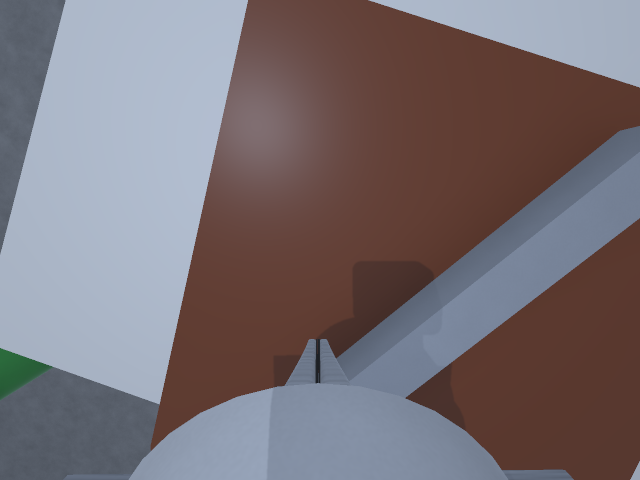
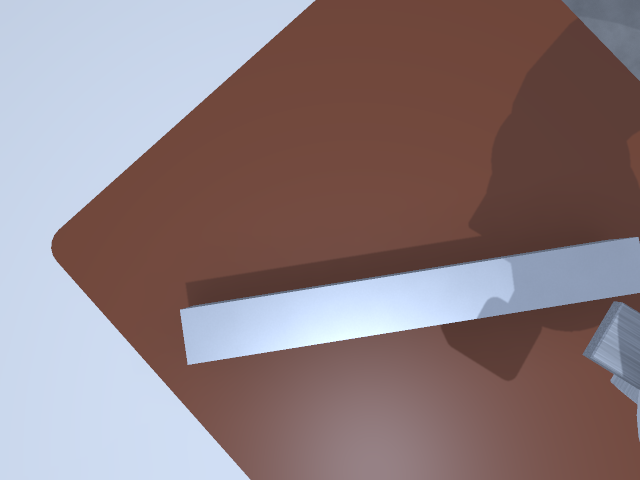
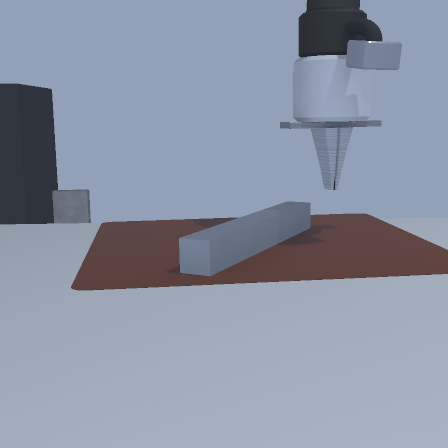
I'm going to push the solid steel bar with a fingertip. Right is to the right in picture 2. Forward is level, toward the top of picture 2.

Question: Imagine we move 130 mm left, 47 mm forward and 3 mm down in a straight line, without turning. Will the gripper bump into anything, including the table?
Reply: No.
